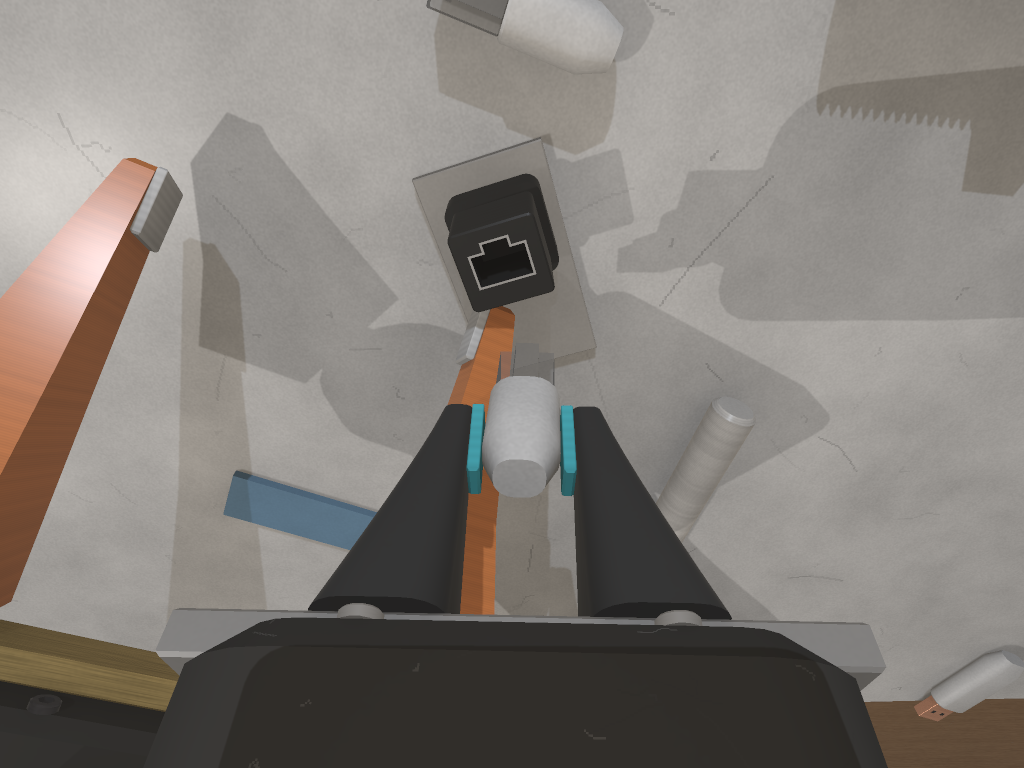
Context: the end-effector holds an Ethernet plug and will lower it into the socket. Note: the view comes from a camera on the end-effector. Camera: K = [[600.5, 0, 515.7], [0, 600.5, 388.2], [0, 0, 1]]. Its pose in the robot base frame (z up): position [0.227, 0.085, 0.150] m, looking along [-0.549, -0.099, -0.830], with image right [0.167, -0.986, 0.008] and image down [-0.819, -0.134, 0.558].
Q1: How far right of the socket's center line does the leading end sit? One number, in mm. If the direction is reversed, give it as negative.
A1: +5.2
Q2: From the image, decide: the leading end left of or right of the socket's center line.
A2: right
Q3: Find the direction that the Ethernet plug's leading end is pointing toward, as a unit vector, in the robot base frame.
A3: [-0.03, -0.06, -1.00]
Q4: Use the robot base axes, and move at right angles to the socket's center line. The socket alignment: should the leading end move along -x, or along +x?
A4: +x
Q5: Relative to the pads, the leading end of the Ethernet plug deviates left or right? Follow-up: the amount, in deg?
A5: right, 2°
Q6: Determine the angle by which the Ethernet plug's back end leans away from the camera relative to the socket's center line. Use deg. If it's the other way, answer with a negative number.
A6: -2
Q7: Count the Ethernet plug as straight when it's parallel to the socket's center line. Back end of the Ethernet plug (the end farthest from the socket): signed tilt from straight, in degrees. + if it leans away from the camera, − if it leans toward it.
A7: -2°
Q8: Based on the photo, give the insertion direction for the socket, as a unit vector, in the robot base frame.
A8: [0.00, 0.00, -1.00]
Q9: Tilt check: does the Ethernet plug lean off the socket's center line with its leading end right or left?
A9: right
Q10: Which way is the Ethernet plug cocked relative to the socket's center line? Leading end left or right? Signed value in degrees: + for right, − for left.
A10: +3
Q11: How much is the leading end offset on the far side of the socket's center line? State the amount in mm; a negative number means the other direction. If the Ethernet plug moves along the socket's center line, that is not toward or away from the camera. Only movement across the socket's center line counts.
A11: +18.8
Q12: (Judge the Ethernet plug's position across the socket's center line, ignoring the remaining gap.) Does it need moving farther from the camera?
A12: No.
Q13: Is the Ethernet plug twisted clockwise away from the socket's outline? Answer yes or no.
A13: Yes
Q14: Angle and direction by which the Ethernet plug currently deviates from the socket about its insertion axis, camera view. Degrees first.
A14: 18° clockwise
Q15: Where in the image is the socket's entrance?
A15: (502, 265)
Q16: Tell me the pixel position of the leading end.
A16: (527, 364)
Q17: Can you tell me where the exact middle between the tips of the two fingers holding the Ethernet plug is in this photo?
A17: (522, 416)
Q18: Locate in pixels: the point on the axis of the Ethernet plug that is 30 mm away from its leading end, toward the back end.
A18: (521, 447)
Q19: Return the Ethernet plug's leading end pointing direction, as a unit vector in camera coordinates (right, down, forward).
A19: [0.05, -0.53, 0.85]
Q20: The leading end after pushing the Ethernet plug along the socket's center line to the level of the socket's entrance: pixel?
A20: (526, 341)
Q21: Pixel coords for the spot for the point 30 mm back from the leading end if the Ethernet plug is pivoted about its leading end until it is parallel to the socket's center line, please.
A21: (531, 452)
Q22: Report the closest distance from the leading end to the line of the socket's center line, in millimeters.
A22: 19.5 mm
